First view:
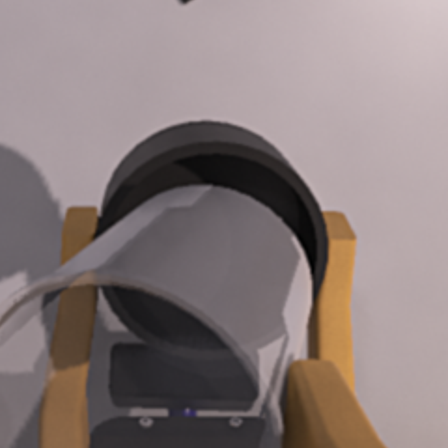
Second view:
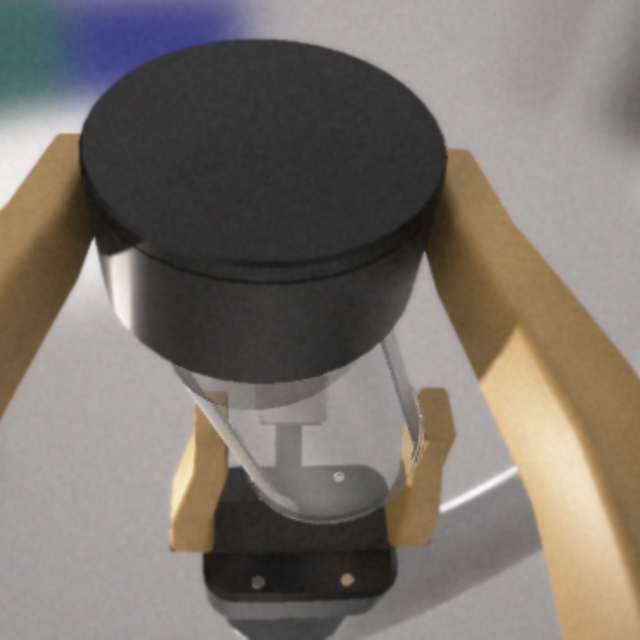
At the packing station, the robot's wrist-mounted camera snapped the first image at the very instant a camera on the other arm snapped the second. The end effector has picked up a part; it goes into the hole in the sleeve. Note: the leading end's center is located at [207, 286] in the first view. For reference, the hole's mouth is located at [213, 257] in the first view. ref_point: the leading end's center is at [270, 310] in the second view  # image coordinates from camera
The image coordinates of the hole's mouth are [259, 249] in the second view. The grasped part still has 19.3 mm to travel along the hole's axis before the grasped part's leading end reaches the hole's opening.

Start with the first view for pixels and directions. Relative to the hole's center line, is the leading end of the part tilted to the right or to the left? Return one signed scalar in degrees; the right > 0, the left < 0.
+18.2

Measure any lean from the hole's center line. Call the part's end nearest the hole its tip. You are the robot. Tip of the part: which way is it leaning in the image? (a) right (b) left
a

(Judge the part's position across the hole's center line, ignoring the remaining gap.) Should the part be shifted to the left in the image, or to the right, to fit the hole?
It should be shifted to the right.
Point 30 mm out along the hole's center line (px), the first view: [224, 306]
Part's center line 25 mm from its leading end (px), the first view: [177, 333]
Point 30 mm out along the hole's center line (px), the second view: [255, 338]
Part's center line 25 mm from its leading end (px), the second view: [299, 370]
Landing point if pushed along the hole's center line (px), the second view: [274, 249]
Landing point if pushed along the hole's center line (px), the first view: [201, 257]
